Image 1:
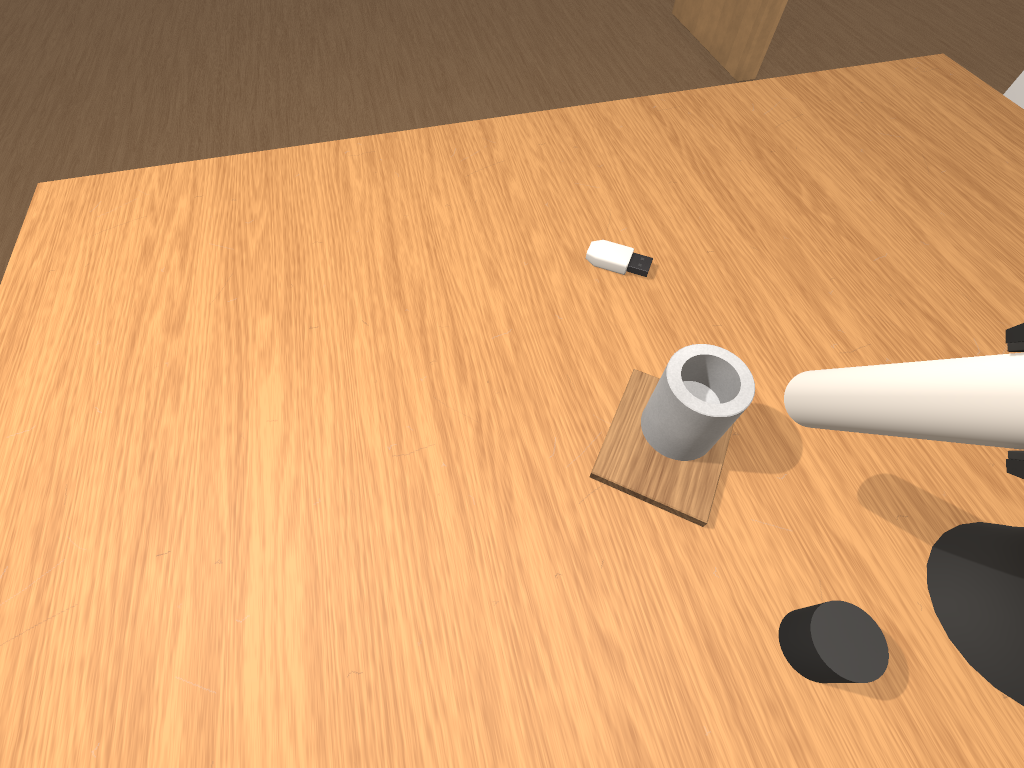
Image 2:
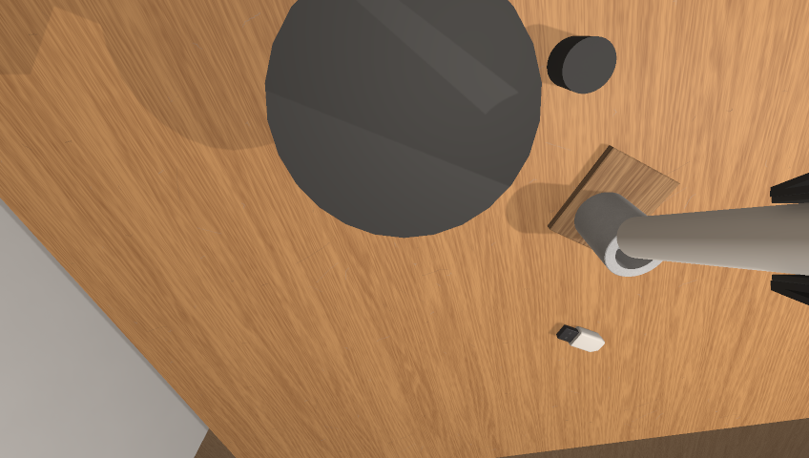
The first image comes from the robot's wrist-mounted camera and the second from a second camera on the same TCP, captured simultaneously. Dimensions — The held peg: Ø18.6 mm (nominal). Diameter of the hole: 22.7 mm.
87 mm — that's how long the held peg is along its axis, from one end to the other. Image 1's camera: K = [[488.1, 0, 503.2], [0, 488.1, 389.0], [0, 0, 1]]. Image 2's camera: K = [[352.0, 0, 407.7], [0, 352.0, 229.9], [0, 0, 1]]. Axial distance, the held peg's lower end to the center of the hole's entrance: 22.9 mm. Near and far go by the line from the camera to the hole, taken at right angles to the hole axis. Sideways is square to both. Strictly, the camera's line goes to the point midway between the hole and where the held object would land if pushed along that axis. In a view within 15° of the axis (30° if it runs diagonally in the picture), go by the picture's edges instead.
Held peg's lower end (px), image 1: [812, 399]
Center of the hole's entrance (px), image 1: [710, 378]
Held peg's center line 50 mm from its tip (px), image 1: [954, 400]
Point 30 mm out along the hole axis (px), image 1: [743, 330]
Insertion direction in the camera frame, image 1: [0.00, 0.52, 0.86]
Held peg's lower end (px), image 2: [637, 237]
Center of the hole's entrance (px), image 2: [637, 251]
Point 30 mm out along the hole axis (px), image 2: [673, 287]
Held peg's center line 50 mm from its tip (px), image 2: [742, 238]
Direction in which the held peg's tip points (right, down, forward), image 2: [0.01, 0.01, 1.00]
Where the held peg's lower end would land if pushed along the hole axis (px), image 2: [612, 214]
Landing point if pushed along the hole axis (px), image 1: [778, 430]
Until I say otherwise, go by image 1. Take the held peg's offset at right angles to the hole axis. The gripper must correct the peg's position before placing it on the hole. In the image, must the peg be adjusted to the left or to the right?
To the left
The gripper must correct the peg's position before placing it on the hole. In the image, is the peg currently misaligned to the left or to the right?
To the right
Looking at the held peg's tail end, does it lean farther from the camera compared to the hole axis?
No
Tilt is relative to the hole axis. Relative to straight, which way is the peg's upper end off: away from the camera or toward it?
Its upper end is off toward the camera.
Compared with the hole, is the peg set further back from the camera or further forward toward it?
Further forward
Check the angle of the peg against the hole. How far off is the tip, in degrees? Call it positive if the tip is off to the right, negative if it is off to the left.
-21°
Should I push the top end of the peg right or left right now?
Left
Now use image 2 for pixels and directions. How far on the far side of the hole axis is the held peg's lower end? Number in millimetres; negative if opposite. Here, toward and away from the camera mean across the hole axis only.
-29.6
